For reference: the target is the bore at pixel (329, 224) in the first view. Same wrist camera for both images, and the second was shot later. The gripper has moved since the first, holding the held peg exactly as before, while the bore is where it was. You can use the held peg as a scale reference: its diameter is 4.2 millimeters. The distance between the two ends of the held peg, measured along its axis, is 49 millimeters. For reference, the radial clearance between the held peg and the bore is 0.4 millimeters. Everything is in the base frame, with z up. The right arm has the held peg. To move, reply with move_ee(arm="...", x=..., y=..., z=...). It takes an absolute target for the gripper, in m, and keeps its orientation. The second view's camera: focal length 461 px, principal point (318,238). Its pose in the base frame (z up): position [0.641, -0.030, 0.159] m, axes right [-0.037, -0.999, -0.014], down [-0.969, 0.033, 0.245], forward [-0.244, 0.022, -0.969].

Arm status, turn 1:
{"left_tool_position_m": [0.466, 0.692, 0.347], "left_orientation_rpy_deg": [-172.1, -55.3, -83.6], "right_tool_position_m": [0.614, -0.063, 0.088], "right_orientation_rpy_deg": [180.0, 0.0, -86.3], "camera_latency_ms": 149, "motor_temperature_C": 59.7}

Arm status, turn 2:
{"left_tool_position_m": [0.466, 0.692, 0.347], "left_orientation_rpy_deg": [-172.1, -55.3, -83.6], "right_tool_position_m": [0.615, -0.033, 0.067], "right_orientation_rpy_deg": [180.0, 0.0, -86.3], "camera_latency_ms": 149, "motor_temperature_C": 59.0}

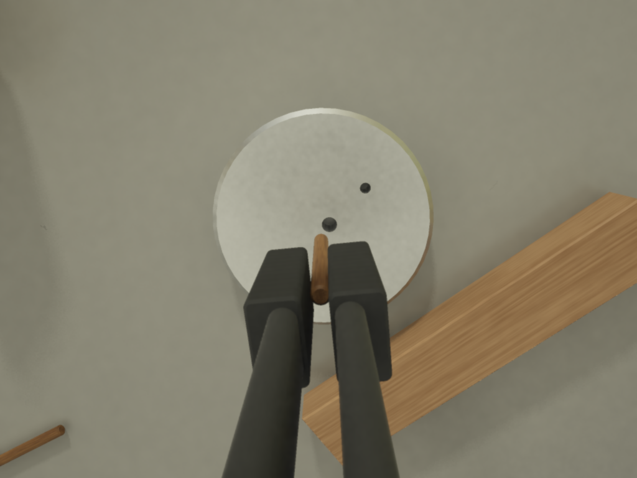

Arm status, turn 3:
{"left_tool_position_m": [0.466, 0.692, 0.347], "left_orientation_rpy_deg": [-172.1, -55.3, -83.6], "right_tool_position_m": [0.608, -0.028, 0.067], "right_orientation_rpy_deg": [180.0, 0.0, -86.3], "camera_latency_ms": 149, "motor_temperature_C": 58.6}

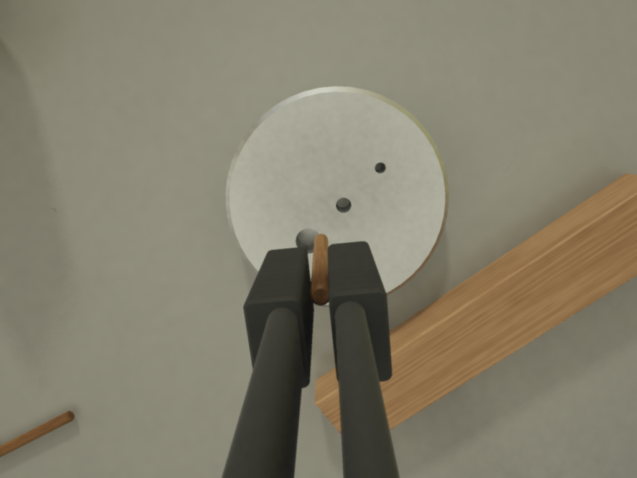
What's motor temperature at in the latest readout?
58.6 C
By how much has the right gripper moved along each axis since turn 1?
[-0.006, 0.035, -0.021]
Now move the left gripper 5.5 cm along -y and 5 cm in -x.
move_ee(arm="left", x=0.416, y=0.637, z=0.347)
